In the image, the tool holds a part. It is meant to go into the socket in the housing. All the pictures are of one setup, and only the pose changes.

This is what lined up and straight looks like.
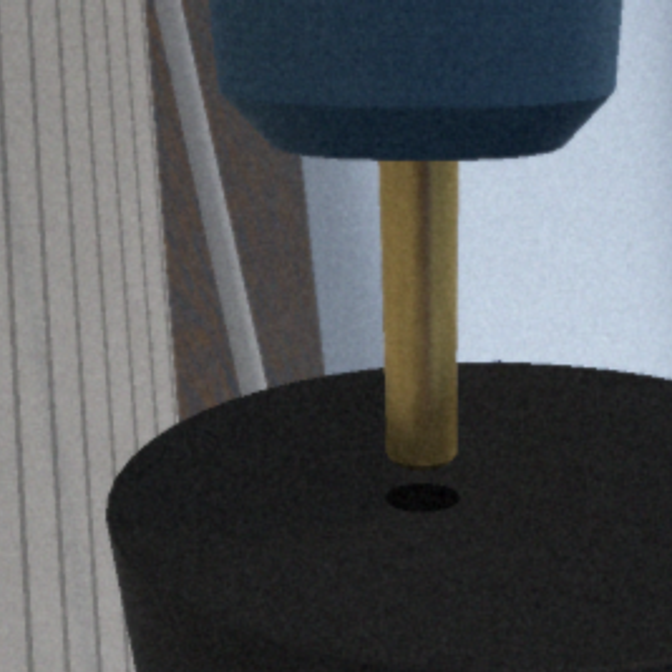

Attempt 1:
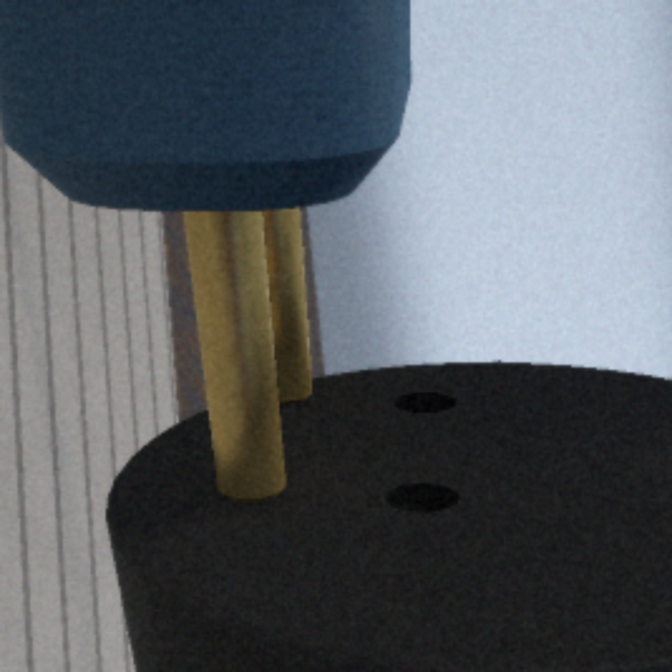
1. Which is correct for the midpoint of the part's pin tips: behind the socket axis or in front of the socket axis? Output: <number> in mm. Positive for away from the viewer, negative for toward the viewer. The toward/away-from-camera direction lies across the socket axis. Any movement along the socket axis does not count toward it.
1.1
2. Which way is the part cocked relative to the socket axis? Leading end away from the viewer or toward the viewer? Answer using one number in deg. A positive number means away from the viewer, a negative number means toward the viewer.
0.0
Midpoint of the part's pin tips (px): (270, 441)
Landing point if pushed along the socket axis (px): (270, 444)

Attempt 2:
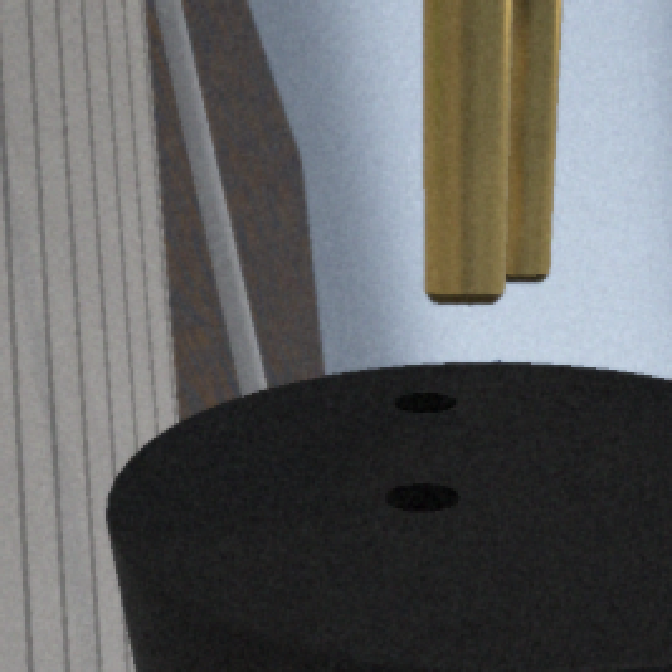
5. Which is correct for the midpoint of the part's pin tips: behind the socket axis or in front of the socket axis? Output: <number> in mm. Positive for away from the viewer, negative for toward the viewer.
-6.0
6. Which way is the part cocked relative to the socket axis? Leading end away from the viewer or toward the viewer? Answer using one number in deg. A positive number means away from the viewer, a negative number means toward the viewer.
-9.3
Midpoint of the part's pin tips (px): (493, 291)
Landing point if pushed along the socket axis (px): (488, 477)

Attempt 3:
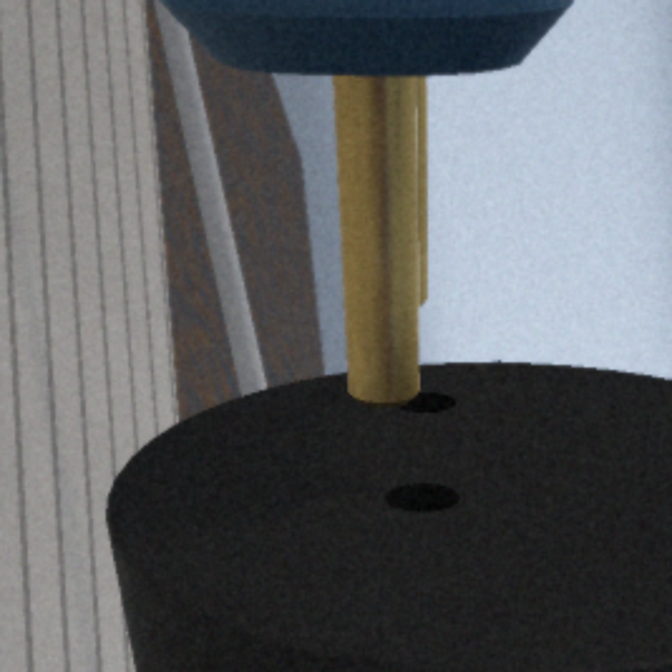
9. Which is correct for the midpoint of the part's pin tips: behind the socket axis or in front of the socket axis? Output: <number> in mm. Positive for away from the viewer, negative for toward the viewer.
0.6
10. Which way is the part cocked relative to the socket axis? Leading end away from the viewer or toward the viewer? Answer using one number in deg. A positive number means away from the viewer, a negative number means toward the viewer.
2.2
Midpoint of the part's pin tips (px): (391, 347)
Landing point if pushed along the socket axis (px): (394, 443)
